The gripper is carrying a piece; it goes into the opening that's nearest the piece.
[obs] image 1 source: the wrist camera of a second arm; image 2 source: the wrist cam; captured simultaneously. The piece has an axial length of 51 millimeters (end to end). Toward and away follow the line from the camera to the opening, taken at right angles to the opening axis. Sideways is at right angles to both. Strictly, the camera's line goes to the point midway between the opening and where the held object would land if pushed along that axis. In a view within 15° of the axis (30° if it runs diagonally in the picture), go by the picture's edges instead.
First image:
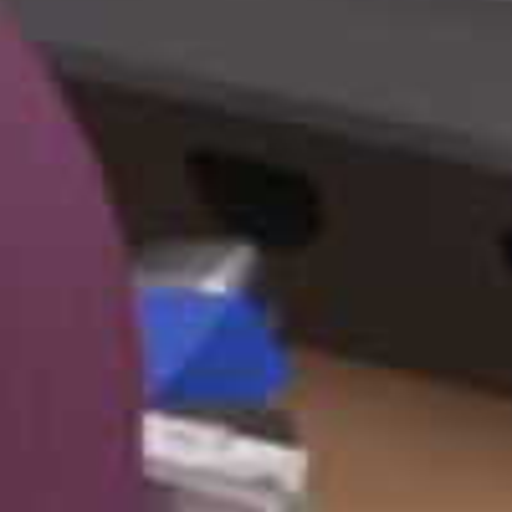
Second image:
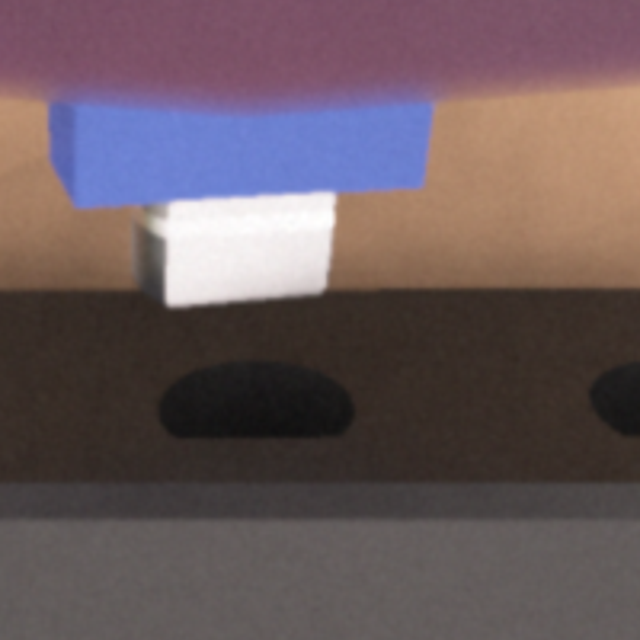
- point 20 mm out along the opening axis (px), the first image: (139, 334)
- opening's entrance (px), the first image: (256, 191)
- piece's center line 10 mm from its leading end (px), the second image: (237, 142)
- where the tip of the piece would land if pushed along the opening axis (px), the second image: (230, 401)
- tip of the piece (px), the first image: (218, 273)
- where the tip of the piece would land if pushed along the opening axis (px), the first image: (276, 202)
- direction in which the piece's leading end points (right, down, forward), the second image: [-0.06, 0.89, 0.45]
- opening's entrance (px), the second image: (256, 406)
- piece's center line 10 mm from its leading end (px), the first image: (153, 346)

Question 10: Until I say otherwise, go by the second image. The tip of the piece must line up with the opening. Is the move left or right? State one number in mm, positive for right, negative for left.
1.9
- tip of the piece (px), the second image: (229, 277)

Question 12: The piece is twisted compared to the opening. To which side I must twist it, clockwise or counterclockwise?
Clockwise

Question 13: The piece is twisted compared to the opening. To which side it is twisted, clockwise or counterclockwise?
Counterclockwise
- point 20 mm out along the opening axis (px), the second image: (257, 149)
